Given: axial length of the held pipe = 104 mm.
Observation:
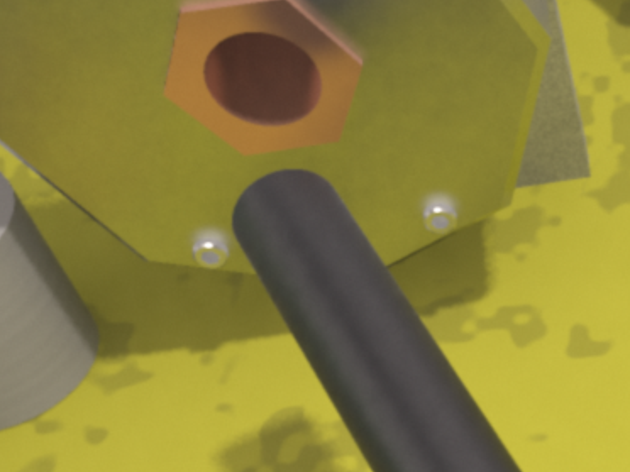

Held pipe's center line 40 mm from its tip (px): (413, 418)
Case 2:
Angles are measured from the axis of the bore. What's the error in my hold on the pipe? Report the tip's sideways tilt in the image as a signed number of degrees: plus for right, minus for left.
-21°
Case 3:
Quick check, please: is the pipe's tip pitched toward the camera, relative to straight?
No
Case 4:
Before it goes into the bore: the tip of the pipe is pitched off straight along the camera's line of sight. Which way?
Away from the lens
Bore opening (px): (263, 80)
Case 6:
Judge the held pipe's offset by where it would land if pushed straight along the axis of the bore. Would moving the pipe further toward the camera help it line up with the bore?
Yes
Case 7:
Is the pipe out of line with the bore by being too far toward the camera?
No
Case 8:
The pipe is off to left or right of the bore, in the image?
Right
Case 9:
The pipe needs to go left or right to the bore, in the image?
Left
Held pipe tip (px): (286, 215)
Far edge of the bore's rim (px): (261, 125)
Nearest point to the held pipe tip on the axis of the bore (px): (256, 184)
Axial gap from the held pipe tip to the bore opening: 21 mm
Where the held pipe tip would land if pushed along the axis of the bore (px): (291, 112)
